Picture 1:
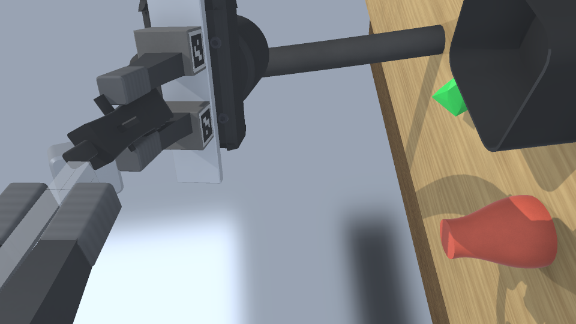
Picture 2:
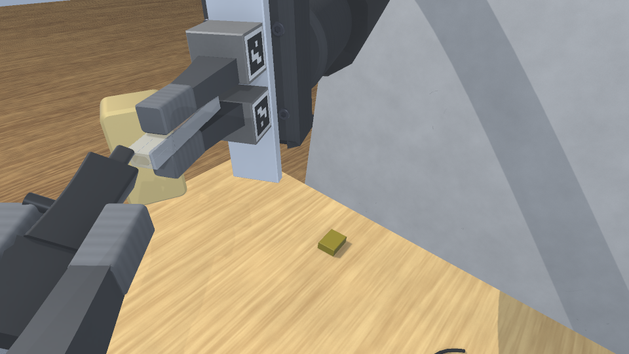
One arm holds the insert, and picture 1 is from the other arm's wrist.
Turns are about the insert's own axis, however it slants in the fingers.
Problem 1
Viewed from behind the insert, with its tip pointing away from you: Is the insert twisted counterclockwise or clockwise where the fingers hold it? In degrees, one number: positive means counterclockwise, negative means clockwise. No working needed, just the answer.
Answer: -26

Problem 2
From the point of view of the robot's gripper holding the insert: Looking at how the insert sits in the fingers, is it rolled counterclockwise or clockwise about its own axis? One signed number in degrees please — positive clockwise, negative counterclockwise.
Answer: +26

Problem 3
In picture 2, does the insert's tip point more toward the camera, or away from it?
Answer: away

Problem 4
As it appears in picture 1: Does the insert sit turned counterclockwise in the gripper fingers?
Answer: yes

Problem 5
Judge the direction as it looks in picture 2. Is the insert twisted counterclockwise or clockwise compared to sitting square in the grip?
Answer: clockwise
